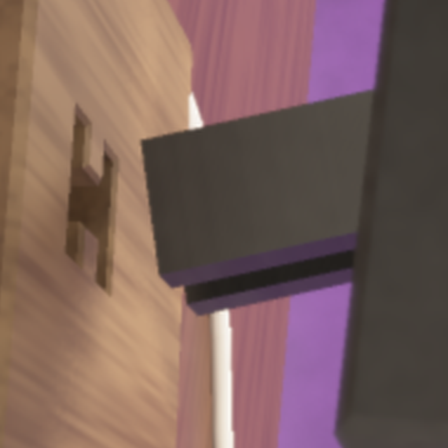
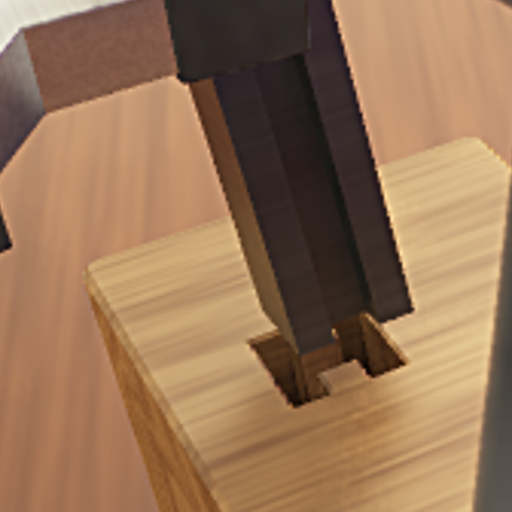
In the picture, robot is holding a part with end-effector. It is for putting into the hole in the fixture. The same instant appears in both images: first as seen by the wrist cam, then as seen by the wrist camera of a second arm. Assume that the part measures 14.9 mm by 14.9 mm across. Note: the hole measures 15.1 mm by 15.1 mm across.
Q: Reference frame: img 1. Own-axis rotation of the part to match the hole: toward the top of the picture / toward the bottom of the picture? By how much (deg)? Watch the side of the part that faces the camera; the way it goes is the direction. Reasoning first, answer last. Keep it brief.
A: Across its tip, its midline runs from (160, 166) to (179, 296)
Matched to the hole, that would run from (160, 166) to (179, 297)
So it's rolled about 1° toward the top of the picture
Final answer: down, 1°
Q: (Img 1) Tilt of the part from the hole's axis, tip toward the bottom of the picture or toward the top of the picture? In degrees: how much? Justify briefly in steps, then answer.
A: Tip at (169, 230)
10 mm back along its center line: (262, 210)
If it were straight, that would be at (264, 227)
The difference has a component of 17.1 px toward the top of the picture
At about 9.5 px/mm, that's 17.1 / 9.5 = 1.8 mm
Its rear end leans asin(1.8 / 10) = 10° that way, so its tip points toward the bottom of the picture
Final answer: down, 10°
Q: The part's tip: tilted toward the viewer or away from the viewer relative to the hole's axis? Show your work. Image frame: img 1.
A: If it were straight, the part would be seen about 76° from end-on
It's seen about 78° from end-on
Its rear end leans 78 - 76 = 2° away from the viewer, so its tip points toward the viewer
Final answer: toward
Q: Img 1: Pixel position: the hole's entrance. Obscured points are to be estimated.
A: (93, 202)
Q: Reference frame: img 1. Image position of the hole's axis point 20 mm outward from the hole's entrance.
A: (283, 196)
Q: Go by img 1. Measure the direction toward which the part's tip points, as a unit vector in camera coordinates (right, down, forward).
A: [-0.98, 0.21, -0.01]
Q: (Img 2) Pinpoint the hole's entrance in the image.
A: (327, 352)
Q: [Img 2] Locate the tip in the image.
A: (337, 311)
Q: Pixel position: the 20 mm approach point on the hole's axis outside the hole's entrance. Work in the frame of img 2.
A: (299, 220)
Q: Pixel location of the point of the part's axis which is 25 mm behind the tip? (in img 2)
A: (281, 122)
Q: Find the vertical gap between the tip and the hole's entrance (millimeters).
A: 7.8 mm
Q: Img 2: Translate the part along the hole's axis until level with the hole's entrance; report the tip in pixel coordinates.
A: (346, 360)
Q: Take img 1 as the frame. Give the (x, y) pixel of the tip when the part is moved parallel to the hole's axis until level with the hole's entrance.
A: (96, 233)
